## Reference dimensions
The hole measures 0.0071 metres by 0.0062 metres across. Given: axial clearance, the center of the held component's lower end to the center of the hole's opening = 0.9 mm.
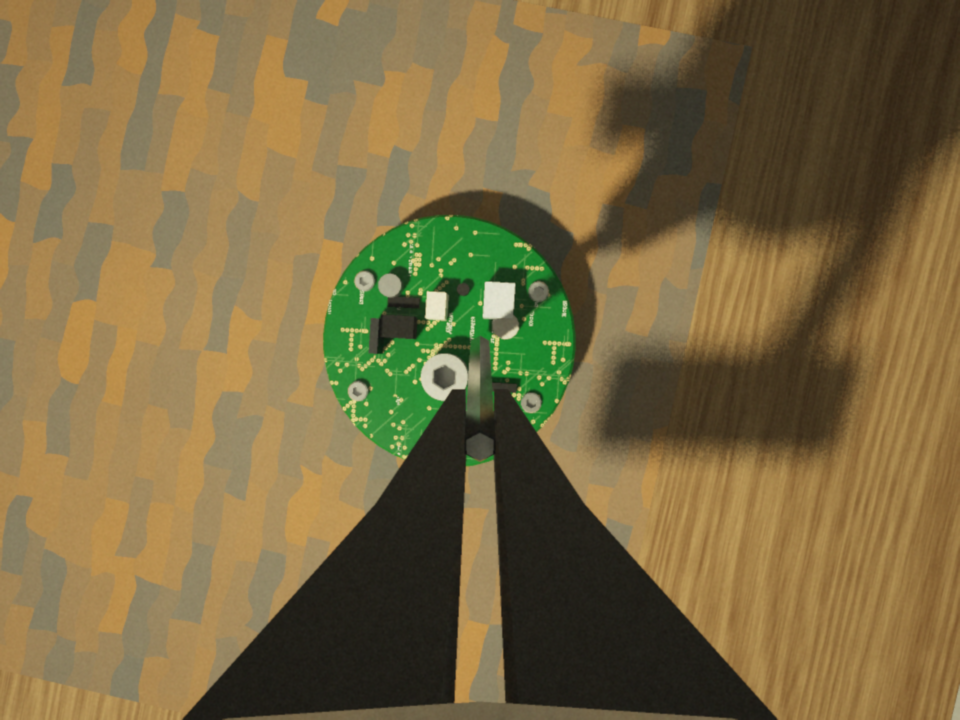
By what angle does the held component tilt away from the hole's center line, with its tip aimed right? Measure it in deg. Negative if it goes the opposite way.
-2

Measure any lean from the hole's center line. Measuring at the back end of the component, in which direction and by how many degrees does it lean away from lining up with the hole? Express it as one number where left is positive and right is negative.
-2°

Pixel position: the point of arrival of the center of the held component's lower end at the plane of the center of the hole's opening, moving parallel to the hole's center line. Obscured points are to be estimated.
x=480, y=345

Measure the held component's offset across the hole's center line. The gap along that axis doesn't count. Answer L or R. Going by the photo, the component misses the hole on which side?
R

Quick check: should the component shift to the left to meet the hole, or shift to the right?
It should shift to the left.

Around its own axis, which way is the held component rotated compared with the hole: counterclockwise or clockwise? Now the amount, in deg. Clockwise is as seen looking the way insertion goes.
Counterclockwise, 3°

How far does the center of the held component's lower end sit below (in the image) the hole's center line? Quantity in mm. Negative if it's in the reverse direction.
-9

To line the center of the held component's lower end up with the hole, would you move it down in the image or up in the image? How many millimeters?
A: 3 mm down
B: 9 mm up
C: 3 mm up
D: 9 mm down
D

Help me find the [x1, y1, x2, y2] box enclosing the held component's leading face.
[470, 335, 489, 355]

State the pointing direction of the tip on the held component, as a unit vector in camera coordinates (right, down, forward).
[0.00, -0.29, 0.96]

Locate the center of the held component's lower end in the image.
x=479, y=345

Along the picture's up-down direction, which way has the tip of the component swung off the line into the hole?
Upward

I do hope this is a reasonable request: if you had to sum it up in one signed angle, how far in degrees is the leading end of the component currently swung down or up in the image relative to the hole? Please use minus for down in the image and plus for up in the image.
+16°
